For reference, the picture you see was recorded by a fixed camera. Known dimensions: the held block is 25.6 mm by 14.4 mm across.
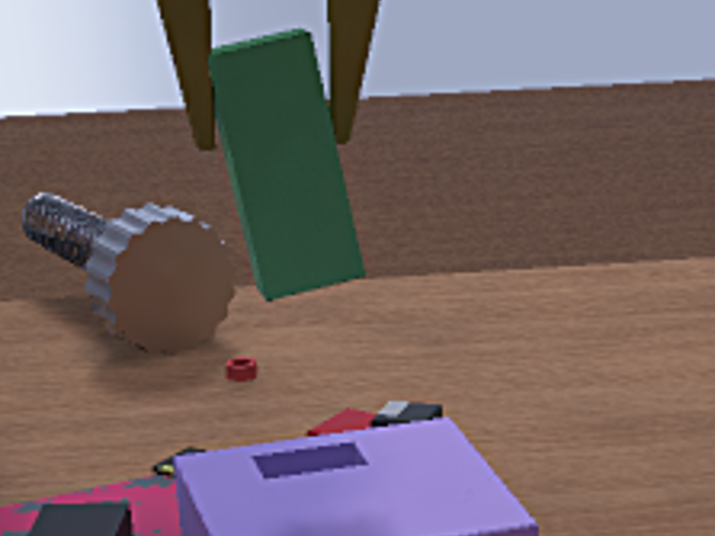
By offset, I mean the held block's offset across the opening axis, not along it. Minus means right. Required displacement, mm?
4 mm

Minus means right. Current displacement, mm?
-4 mm

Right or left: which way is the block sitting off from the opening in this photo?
right

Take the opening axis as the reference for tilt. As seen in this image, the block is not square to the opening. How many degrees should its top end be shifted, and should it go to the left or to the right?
9 degrees, to the right

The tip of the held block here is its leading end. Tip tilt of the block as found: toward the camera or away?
As found, the tip is tilted 5° toward the camera.

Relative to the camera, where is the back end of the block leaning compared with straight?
Away from the camera

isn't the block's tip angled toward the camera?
yes
